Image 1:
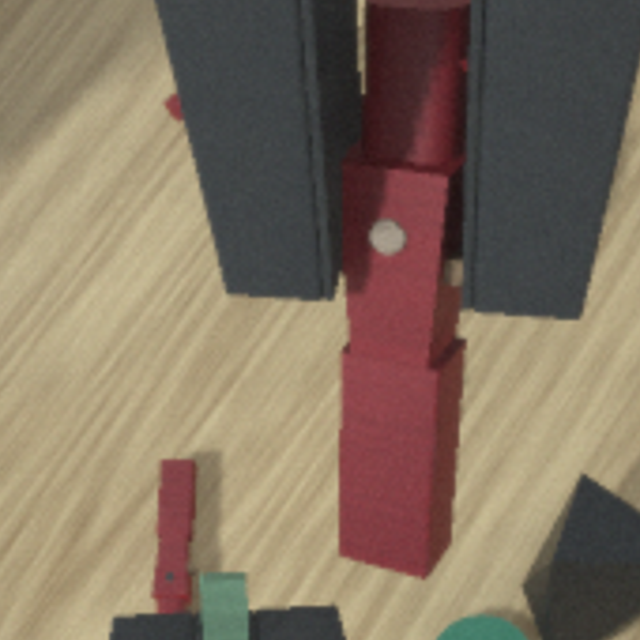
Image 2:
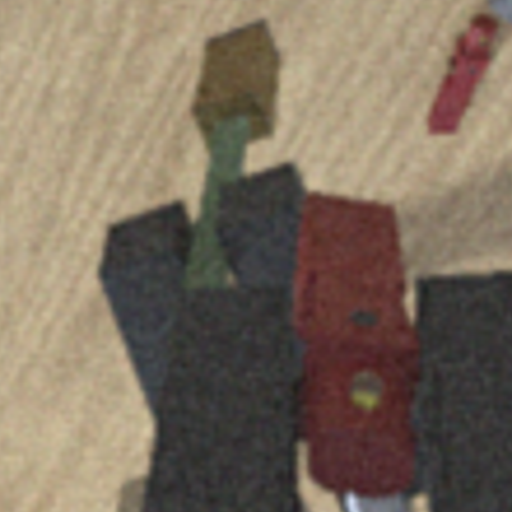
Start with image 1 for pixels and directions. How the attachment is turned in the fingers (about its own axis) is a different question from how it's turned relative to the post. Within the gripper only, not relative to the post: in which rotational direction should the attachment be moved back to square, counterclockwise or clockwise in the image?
Counterclockwise
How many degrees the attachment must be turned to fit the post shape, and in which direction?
30° counterclockwise
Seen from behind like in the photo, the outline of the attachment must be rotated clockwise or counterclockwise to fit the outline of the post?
counterclockwise
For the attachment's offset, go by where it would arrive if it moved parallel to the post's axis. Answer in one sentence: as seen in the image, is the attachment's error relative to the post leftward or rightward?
Its error is rightward.
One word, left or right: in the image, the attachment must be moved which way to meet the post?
left
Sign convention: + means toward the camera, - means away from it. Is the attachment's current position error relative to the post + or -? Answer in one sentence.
The error is -.
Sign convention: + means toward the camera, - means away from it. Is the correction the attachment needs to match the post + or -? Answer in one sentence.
The correction is +.
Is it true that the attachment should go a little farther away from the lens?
No
